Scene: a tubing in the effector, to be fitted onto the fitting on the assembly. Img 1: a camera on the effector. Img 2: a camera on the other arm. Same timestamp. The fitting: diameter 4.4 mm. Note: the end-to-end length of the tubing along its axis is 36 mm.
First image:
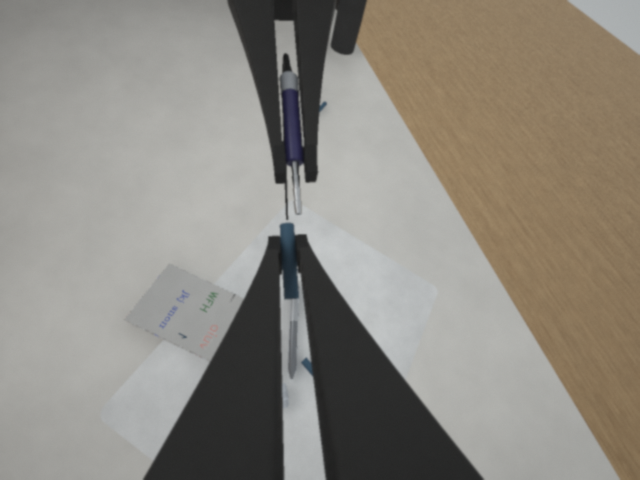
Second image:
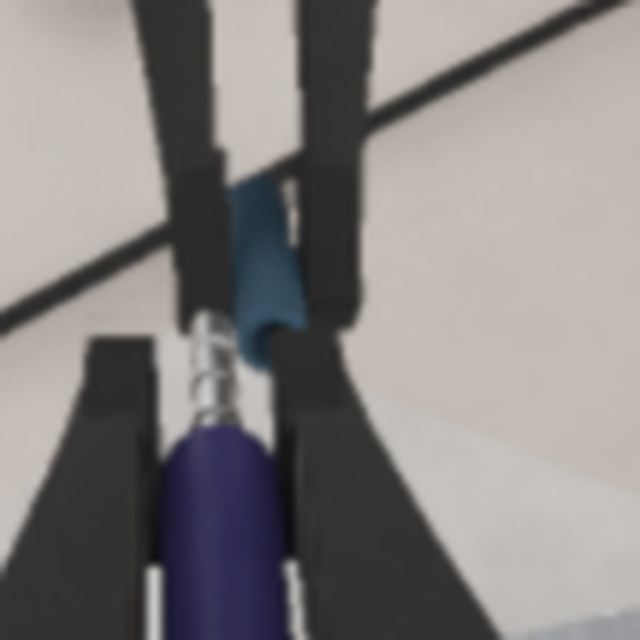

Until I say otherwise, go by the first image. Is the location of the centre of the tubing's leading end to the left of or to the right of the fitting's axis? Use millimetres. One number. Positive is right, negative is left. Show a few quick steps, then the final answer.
Leading end at [286, 224], fitting at [298, 214]
Gap along the axis ≈ 3.8 mm
Pushed straight on, it lands at [286, 216]
Its miss has a component of 12.3 px left
Scale that way ≈ 2.06 px/mm
Offset = 12.3 / 2.06 = 6.0 mm
=> -6.0
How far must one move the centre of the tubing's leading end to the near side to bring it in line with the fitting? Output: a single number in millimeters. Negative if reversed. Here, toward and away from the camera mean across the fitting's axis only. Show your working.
The first image: leading end at [286, 224], fitting at [298, 214]
The second image: leading end at [273, 343], fitting at [211, 327]
Let g be the gap along the axis, d the offset away from the first image's camera, and s the offset to the right in the first image
s ≈ -6.0 mm
In the first image it looks 4.6 mm out along the axis: 0.96 g + 0.29 d + 0.01 s = 4.6
In the second image it looks -1.8 mm out along the axis: 0.43 g - 0.9 d + 0.04 s = -1.8
Solving: g = 3.8 mm, d = 3.5 mm
=> 3.5
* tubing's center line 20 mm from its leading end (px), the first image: [289, 264]
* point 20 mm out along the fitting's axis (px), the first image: [301, 254]
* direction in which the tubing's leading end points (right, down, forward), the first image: [-0.08, -0.98, 0.19]
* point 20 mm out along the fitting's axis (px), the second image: [207, 242]
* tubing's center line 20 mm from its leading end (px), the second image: [263, 260]
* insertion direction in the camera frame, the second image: [0.08, 0.47, -0.88]
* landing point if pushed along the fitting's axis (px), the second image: [275, 361]
